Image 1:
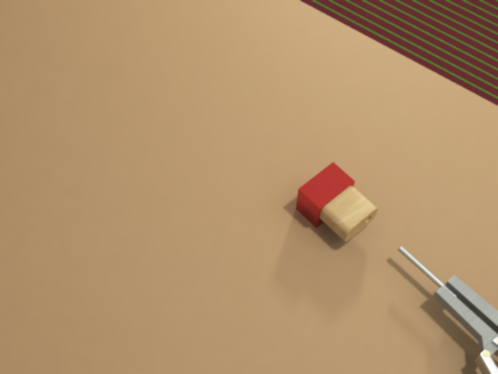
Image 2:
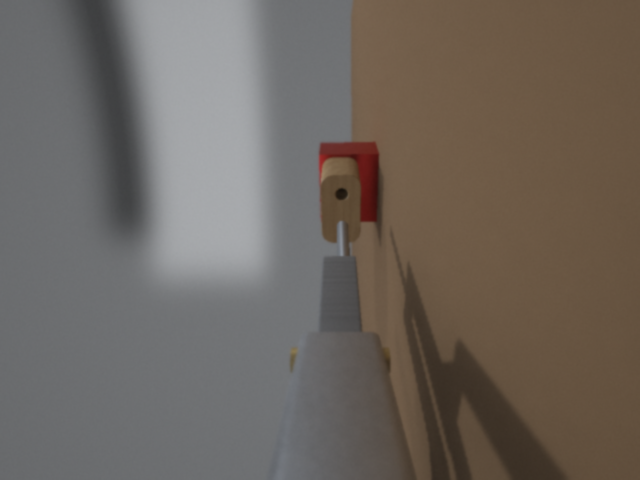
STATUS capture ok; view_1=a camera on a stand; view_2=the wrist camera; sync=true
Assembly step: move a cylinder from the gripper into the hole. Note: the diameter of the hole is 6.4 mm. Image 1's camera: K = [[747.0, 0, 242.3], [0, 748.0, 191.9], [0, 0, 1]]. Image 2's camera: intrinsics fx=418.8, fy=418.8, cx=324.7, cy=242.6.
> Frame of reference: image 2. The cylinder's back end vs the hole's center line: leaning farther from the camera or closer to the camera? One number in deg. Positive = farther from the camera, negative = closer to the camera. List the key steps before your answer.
Tip at [342, 225]
20 mm back along its center line: [343, 248]
If it were straight, that would be at [343, 248]
The difference has a component of 0.2 px closer to the camera
At about 2.31 px/mm, that's 0.2 / 2.31 = 0.1 mm
Its back end leans asin(0.1 / 20) = 0° that way
Answer: 0

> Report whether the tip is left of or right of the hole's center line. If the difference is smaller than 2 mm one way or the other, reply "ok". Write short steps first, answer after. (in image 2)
Tip at [342, 225], hole at [341, 194]
Gap along the axis ≈ 34.8 mm
Pushed straight in, it lands at [341, 195]
Its miss has a component of 0.0 px right
Scale that way ≈ 2.02 px/mm
Offset = 0.0 / 2.02 = 0.0 mm
Answer: ok
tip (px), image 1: [399, 247]
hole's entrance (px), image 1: [368, 219]
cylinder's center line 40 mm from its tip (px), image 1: [437, 281]
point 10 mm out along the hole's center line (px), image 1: [377, 227]
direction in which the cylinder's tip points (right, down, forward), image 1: [-0.67, -0.64, 0.38]
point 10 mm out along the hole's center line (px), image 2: [341, 202]
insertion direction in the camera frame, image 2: [0.02, -0.47, 0.88]
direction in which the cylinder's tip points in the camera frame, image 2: [0.02, -0.47, 0.88]
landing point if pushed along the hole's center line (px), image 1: [368, 219]

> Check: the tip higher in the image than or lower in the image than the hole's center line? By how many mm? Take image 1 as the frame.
lower, 0.4 mm
